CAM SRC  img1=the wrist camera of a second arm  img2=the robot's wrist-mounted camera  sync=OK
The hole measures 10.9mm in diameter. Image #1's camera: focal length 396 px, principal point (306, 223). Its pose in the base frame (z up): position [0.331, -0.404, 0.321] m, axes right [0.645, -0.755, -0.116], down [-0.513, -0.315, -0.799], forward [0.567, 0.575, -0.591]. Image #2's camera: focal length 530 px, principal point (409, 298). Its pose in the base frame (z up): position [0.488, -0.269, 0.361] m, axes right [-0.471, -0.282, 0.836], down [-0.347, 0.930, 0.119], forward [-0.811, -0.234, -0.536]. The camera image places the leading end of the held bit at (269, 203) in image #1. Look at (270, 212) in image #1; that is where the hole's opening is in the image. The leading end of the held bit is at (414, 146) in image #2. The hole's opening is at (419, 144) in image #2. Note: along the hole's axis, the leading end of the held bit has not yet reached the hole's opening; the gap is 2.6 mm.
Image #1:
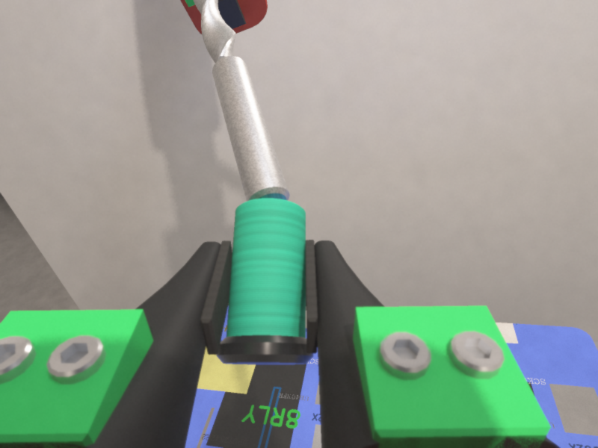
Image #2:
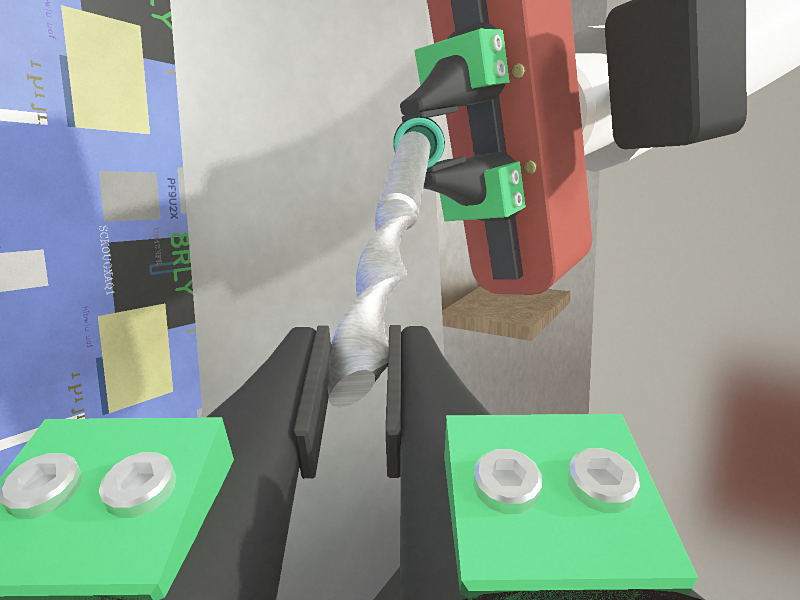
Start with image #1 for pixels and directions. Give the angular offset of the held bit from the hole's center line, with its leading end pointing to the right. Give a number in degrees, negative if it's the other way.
+16.0

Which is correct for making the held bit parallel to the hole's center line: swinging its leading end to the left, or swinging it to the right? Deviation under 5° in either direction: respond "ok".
Left
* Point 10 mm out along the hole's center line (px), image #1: (272, 170)
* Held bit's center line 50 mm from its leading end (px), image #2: (394, 224)
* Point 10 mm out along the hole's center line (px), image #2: (419, 144)
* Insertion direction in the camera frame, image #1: [0.00, 0.93, -0.36]
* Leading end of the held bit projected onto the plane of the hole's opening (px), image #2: (414, 146)

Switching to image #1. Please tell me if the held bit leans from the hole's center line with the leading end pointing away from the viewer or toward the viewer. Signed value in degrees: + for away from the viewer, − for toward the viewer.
-9.8

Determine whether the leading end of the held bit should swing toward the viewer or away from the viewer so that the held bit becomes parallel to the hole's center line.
Away

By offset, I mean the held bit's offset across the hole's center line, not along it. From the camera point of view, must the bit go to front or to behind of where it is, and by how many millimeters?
To front, 1.5 mm

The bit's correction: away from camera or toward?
Toward the camera.
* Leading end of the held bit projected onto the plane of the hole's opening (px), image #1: (269, 214)

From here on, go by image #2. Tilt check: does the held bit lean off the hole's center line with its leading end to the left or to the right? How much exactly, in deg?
Right, 4.6°

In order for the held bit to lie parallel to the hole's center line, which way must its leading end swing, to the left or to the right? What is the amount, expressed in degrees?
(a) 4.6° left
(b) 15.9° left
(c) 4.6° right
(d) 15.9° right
a

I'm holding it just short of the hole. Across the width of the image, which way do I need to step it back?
To the right.

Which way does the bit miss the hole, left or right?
left
